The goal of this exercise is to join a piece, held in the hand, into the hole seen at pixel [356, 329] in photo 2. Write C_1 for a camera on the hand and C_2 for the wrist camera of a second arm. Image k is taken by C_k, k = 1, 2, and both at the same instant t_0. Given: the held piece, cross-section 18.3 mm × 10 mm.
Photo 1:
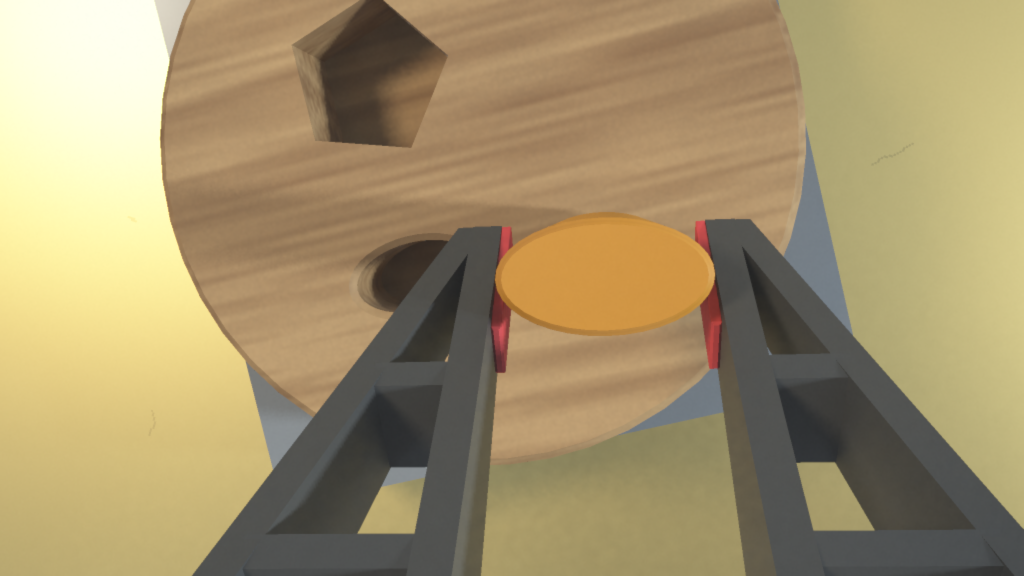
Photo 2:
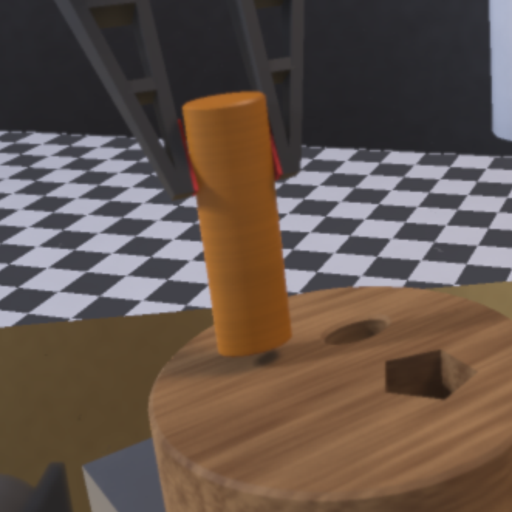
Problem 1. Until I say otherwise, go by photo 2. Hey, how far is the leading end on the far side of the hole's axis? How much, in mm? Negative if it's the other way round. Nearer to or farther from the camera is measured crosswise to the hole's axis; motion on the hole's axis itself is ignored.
-11.4
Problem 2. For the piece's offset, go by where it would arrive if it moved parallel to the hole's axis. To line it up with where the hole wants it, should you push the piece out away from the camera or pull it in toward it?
Push out
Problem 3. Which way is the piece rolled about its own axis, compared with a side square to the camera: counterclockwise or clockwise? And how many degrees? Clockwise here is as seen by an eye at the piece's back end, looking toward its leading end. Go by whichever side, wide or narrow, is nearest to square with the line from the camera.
counterclockwise, 13 deg
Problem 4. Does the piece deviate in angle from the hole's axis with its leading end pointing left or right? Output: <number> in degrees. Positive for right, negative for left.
0
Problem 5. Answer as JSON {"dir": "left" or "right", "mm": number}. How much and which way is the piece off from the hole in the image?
{"dir": "left", "mm": 25.1}
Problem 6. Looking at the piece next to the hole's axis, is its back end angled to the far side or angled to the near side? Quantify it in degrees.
0 deg
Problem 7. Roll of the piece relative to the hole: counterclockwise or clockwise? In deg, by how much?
clockwise, 12 deg
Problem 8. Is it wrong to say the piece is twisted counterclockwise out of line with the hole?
Yes
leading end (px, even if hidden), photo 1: [603, 247]
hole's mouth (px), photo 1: [416, 276]
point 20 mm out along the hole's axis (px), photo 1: [389, 286]
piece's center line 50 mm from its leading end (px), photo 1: [603, 269]
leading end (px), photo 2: [255, 345]
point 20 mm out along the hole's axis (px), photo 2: [350, 258]
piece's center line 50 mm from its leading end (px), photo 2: [230, 147]
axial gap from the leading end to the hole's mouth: 4.7 mm
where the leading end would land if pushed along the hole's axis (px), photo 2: [258, 362]
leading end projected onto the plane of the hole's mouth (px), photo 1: [603, 246]
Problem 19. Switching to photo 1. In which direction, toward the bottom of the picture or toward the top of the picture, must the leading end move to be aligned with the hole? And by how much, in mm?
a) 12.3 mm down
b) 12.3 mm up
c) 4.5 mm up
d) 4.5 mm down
d
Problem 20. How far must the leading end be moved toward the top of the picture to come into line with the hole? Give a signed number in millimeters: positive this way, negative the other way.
-4.5
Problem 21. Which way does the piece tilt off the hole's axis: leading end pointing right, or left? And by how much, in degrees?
0 deg
